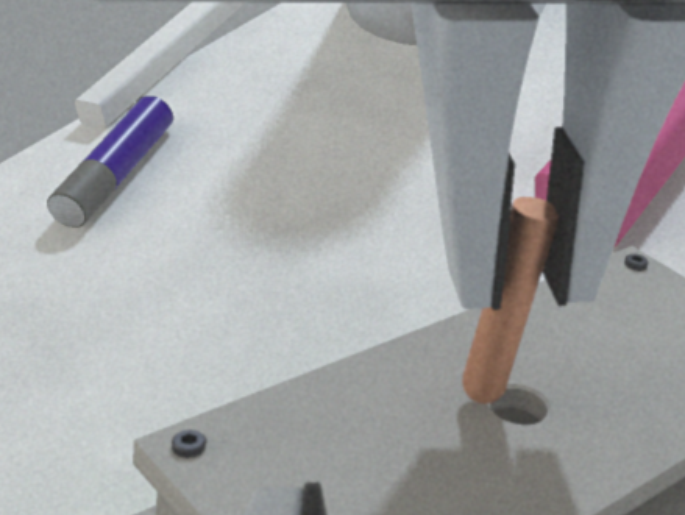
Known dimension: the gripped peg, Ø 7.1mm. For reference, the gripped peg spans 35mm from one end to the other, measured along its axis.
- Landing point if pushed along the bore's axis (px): (478,405)
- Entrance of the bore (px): (519,404)
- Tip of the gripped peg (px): (479,398)
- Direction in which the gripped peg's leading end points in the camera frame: [-0.25, 0.90, 0.36]
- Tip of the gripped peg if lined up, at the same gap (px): (520,397)
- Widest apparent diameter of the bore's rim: 59 px
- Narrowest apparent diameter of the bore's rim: 36 px
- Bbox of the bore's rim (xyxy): [490, 385, 547, 422]
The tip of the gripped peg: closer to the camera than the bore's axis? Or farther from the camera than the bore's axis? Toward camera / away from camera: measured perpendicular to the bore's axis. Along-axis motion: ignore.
Closer
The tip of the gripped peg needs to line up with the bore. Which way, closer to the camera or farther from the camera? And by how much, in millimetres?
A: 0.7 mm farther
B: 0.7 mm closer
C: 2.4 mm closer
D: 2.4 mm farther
D
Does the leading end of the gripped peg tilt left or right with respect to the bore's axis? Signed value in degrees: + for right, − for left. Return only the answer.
-5
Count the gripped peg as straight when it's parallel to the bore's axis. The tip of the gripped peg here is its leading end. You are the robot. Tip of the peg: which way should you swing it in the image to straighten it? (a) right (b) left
a
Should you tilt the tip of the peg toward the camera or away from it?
away
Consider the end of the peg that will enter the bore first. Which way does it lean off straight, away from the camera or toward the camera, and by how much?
Toward the camera, 2°
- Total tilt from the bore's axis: 6 degrees
